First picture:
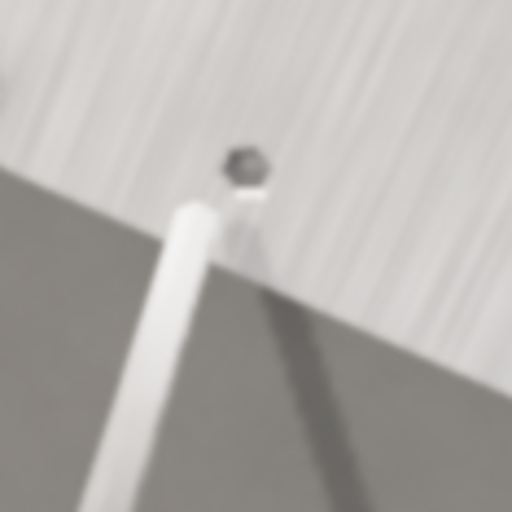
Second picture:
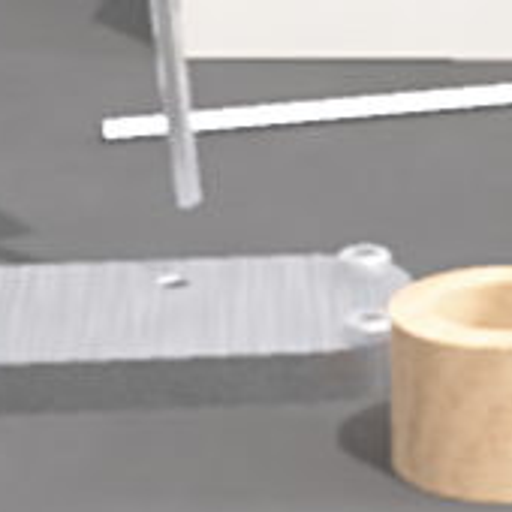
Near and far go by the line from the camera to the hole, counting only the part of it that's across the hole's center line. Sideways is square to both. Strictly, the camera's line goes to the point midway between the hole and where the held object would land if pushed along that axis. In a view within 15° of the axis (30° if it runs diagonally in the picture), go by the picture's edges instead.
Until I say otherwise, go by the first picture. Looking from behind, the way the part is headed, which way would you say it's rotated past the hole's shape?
Counterclockwise.
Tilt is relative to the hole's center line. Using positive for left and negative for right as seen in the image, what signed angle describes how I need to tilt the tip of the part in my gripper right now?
-3°
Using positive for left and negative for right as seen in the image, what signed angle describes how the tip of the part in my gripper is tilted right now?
3°
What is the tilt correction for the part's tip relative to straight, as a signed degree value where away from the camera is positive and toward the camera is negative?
-2°
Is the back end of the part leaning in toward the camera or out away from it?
toward
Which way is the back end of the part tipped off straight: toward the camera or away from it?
The back end is tipped toward the camera.
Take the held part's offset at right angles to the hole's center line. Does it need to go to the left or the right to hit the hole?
right
